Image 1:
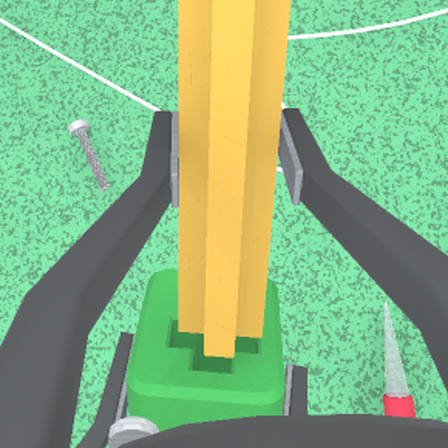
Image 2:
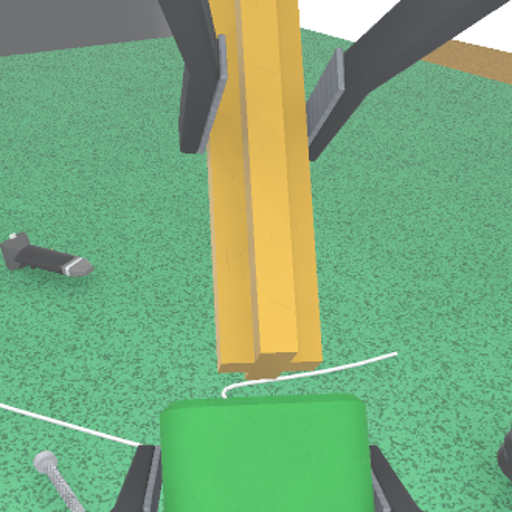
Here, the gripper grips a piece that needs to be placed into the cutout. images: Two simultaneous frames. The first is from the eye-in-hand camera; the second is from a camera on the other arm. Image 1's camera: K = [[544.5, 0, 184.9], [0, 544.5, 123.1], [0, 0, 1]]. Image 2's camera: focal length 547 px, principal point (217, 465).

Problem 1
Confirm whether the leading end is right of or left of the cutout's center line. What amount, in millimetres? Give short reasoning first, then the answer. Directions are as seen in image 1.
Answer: Leading end at (220, 323), cutout at (213, 333)
Gap along the axis ≈ 10.7 mm
Pushed straight in, it lands at (219, 348)
Its miss has a component of 6.1 px right
Scale that way ≈ 3.06 px/mm
Offset = 6.1 / 3.06 = 2.0 mm
Final answer: Right, 2.0 mm

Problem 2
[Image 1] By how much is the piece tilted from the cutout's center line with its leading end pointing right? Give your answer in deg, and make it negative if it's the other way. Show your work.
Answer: Leading end at (220, 323)
50 mm back along its center line: (226, 186)
If it were straight, that would be at (223, 187)
The difference has a component of 2.2 px right
At about 3.64 px/mm, that's 2.2 / 3.64 = 0.6 mm
Its tail end leans asin(0.6 / 50) = 1° that way, so its leading end points left
Final answer: -1

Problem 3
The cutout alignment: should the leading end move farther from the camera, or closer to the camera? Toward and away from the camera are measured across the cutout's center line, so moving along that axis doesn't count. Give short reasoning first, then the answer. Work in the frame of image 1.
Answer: Image 1: leading end at (220, 323), cutout at (213, 333)
Image 2: leading end at (269, 367), cutout at (259, 412)
Let g be the gap along the axis, d the offset away from image 1's camera, and s the offset to the right in image 1
s ≈ 2.0 mm
In image 1 it looks 2.9 mm out along the axis: 0.7 g + 0.72 d - 0.01 s = 2.9
In image 2 it looks 11.5 mm out along the axis: 0.99 g - 0.17 d - 0.04 s = 11.5
Solving: g = 10.6 mm, d = -6.3 mm
Final answer: Farther

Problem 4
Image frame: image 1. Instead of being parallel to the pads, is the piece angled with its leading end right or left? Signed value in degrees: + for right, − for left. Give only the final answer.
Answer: -1

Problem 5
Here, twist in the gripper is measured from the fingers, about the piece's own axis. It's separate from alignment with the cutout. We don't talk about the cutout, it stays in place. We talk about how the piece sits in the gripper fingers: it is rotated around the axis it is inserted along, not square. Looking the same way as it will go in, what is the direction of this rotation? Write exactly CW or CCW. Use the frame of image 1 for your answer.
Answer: CW

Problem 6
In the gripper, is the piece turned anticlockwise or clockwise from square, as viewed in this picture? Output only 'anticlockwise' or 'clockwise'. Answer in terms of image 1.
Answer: clockwise
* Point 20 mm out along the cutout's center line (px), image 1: (214, 286)
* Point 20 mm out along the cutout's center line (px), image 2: (254, 339)
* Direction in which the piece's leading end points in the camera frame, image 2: [0.05, 0.99, -0.09]
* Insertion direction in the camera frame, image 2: [0.06, 0.99, -0.08]
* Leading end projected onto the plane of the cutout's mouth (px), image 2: (271, 408)
